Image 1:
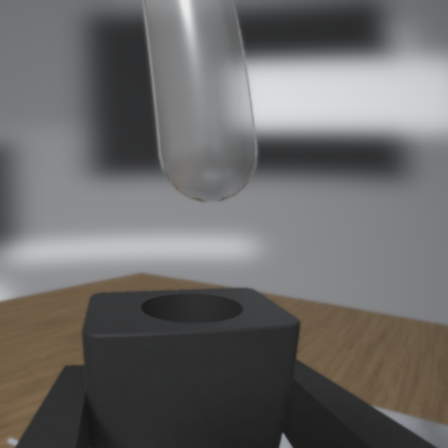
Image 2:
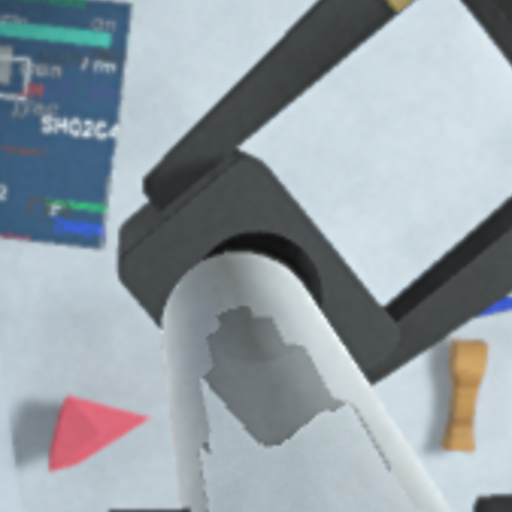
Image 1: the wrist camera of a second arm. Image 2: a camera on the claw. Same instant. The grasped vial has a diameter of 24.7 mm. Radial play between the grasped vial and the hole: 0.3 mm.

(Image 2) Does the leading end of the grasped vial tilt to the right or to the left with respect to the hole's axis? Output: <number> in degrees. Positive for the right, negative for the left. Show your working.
Leading end at (232, 312)
50 mm back along its center line: (266, 405)
If it were straight, that would be at (269, 384)
The difference has a component of 1.4 px to the left
At about 7.83 px/mm, that's 1.4 / 7.83 = 0.2 mm
Its tail end leans asin(0.2 / 50) = 0° that way
=> 0
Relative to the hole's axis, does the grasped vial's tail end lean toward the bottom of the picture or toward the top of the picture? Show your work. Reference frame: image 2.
Leading end at (232, 312)
50 mm back along its center line: (266, 405)
If it were straight, that would be at (269, 384)
The difference has a component of 21.8 px toward the bottom of the picture
At about 7.65 px/mm, that's 21.8 / 7.65 = 2.8 mm
Its tail end leans asin(2.8 / 50) = 3° that way, so its leading end points toward the top of the picture
=> down
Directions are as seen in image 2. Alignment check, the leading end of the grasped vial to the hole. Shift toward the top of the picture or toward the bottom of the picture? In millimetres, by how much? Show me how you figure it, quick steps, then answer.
Leading end at (232, 312), hole at (256, 297)
Gap along the axis ≈ 25.3 mm
Pushed straight in, it lands at (220, 287)
Its miss has a component of 9.8 px toward the top of the picture
Scale that way ≈ 5.22 px/mm
Offset = 9.8 / 5.22 = 1.9 mm
=> down, 1.9 mm
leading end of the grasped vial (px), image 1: (211, 201)
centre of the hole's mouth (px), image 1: (192, 306)
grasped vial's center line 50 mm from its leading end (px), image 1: (191, 19)
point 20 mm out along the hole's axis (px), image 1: (192, 224)
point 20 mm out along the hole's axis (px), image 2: (269, 317)
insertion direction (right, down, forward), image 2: [0.03, -0.12, 0.99]
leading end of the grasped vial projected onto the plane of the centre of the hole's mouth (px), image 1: (211, 301)
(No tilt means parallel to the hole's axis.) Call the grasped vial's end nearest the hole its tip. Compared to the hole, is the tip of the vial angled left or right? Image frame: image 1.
Right.
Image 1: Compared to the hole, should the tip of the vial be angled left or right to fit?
Left.
